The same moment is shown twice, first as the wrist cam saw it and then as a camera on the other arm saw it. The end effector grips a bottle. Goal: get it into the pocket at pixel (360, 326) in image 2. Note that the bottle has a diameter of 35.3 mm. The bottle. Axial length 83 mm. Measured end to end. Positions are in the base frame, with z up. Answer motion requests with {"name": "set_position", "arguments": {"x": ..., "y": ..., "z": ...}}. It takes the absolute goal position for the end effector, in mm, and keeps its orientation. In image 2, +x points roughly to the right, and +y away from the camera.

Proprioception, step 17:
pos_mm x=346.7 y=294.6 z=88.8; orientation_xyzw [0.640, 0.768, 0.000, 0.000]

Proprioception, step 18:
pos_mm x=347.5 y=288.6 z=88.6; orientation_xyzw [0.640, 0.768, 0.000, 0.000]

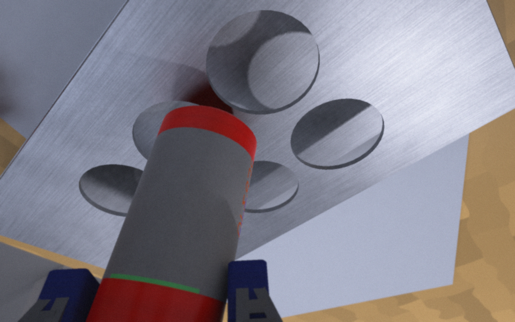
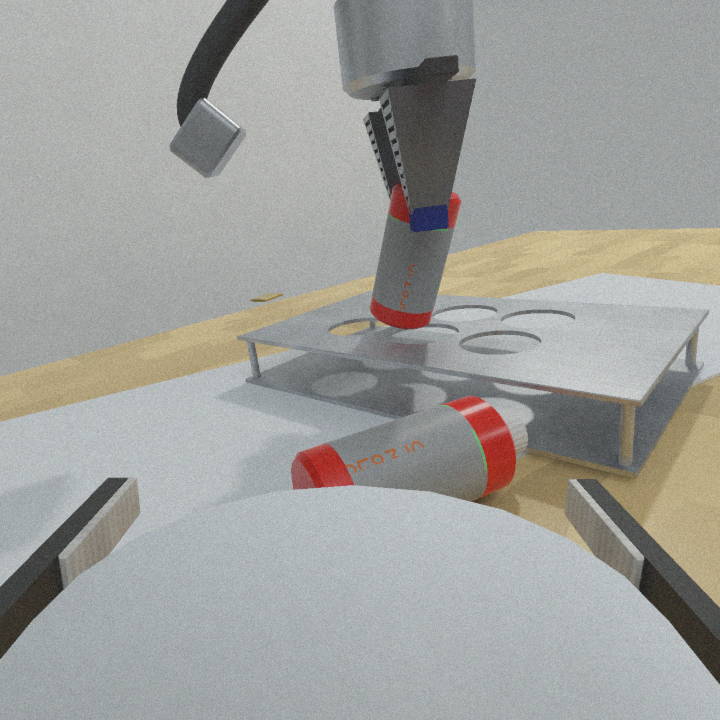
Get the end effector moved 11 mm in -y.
{"name": "set_position", "arguments": {"x": 347.5, "y": 277.6, "z": 88.6}}

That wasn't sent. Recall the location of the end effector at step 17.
x=346.7 y=294.6 z=88.8
